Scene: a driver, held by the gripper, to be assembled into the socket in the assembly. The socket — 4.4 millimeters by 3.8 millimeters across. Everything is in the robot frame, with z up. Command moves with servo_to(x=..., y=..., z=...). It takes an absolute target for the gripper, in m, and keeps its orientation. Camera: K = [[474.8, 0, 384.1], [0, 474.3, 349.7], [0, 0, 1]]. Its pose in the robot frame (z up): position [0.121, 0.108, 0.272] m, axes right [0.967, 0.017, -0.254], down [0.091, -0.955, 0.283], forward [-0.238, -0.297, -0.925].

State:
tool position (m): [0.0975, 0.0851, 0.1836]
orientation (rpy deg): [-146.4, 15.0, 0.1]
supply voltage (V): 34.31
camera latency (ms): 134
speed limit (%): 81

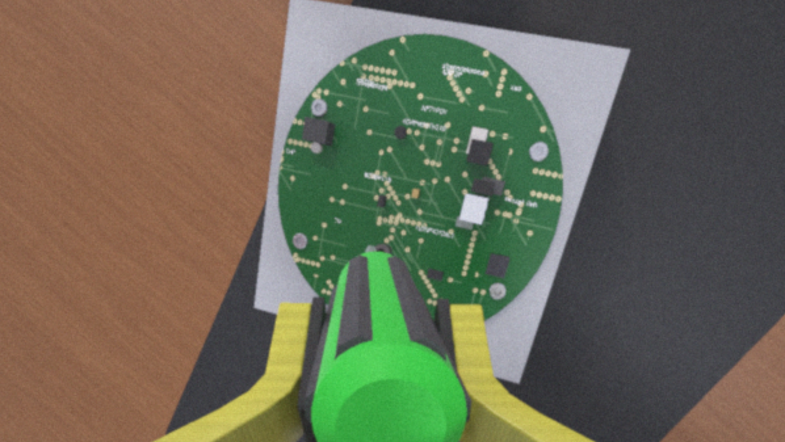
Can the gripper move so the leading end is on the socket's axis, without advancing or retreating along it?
servo_to(x=0.0944, y=0.0815, z=0.1836)
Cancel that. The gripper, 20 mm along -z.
servo_to(x=0.0975, y=0.0851, z=0.1636)
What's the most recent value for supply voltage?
34.31 V
